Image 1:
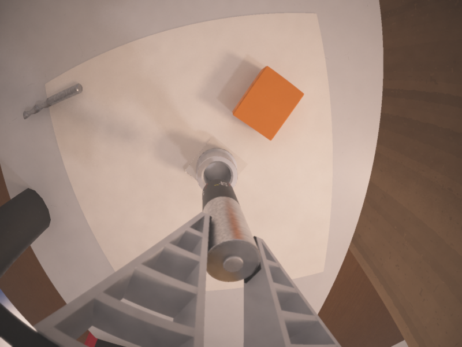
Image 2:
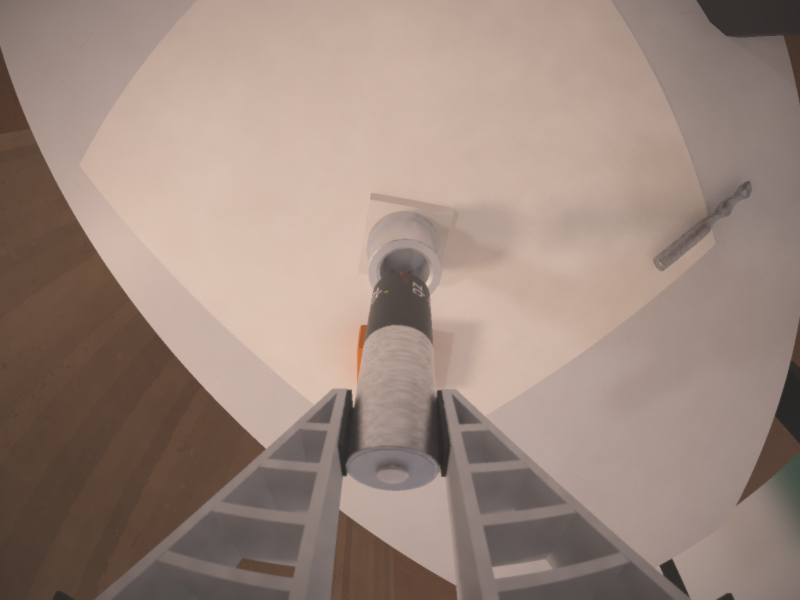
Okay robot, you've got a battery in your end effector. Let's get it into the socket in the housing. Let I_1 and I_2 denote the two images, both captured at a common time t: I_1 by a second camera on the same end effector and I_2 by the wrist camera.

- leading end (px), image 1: [218, 194]
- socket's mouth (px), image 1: [217, 176]
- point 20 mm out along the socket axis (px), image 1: [218, 184]
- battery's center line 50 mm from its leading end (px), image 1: [226, 234]
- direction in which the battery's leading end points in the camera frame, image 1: [-0.13, -0.27, 0.95]
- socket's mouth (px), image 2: [404, 273]
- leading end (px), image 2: [401, 296]
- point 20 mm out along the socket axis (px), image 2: [405, 298]
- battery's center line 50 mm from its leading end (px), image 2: [395, 404]
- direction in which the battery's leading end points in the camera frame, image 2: [0.03, -0.56, 0.83]
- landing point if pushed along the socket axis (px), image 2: [400, 264]
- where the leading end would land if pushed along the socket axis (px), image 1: [216, 182]
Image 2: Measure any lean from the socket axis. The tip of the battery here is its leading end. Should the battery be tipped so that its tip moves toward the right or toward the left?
Its tip should move toward the left.
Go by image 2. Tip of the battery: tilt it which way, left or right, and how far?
2° to the left
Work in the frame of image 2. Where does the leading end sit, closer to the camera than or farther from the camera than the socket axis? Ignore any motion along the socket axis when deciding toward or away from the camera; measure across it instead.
closer
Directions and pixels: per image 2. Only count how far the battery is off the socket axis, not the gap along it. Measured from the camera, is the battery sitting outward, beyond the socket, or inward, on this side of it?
Inward
